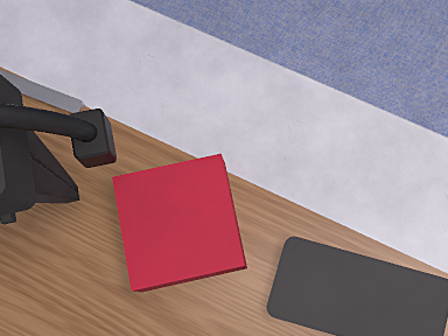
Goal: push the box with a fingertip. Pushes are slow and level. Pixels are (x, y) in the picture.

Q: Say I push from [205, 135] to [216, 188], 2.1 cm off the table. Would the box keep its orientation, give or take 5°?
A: No
